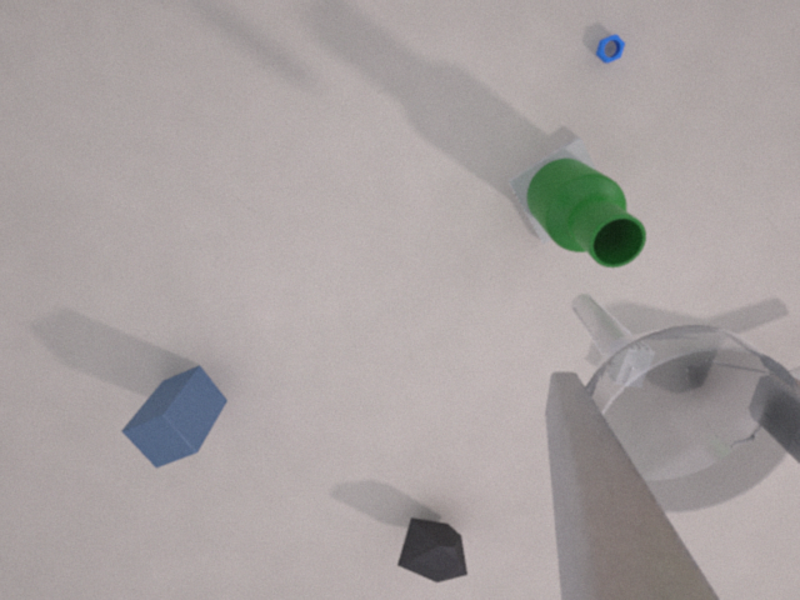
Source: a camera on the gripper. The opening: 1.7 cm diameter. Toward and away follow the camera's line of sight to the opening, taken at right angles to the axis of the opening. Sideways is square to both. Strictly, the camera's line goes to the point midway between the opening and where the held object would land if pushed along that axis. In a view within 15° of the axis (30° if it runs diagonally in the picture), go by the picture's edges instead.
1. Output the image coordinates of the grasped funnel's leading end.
[583, 304]

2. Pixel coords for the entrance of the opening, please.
[617, 242]

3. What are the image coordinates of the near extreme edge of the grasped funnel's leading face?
[576, 297]

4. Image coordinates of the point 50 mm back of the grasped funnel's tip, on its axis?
[645, 378]

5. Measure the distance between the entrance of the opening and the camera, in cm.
18.1 cm

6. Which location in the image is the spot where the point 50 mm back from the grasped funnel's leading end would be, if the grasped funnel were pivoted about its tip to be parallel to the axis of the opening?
[640, 386]

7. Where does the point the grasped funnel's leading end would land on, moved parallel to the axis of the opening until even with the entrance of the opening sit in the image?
[582, 303]

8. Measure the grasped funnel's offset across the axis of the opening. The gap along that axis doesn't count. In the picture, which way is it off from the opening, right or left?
left

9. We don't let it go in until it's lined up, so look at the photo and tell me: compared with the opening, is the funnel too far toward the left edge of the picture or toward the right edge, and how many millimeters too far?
Toward the left edge, 23.0 mm

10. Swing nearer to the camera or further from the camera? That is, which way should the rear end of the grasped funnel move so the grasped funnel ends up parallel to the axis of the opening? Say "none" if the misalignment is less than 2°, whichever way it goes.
none

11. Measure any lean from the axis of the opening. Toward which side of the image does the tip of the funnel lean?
Left

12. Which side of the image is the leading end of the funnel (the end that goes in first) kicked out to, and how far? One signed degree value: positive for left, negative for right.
2.7°

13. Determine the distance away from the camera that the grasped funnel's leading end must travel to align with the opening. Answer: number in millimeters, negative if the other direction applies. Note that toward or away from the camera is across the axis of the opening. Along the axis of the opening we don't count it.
-10.8
